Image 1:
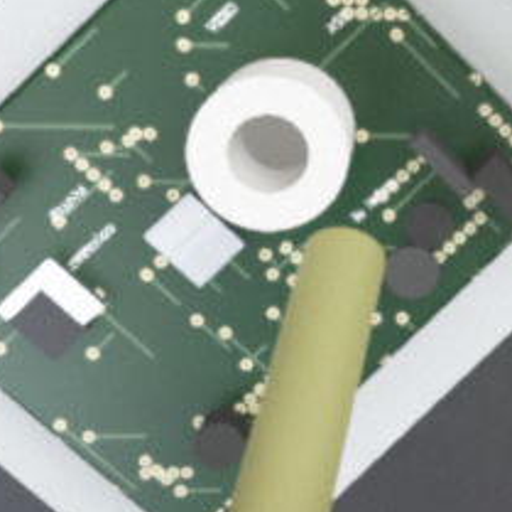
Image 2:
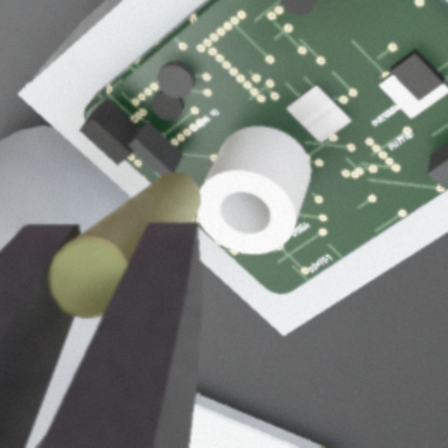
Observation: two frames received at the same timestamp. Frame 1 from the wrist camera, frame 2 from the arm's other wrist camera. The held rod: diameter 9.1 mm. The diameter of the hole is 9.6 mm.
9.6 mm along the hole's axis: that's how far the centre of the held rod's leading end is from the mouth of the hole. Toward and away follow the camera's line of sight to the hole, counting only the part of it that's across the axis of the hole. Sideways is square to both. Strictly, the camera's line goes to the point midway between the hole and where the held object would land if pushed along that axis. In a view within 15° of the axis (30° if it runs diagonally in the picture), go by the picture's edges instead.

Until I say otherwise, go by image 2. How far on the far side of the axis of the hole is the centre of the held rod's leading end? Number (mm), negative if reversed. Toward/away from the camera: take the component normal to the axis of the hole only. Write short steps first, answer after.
Image 2: tip at [175, 199], hole at [245, 213]
Image 1: tip at [345, 253], hole at [268, 154]
Let g be the gap along the axis, d the offset away from image 2's camera, and s the offset to the right in image 2
s ≈ -12.1 mm
In image 2 it looks 2.2 mm out along the axis: 0.67 g + 0.74 d + 0.04 s = 2.2
In image 1 it looks 5.9 mm out along the axis: 0.24 g - 0.96 d + 0.11 s = 5.9
Solving: g = 9.7 mm, d = -5.1 mm
=> -5.1
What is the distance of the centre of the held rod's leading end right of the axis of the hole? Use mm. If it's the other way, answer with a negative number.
-12.1
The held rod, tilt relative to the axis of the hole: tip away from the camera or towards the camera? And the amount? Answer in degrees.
30 deg away
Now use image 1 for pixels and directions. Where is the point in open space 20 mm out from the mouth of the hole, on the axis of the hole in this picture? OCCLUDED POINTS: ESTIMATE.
[245, 196]
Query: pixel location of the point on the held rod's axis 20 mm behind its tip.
[308, 397]
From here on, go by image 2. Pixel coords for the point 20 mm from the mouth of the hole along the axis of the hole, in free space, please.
[212, 293]
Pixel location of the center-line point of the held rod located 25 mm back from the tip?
[142, 228]
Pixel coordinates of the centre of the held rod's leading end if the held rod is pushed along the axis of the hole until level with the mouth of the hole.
[193, 165]
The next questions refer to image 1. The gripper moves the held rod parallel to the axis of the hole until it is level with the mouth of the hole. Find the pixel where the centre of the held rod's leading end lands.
[350, 230]
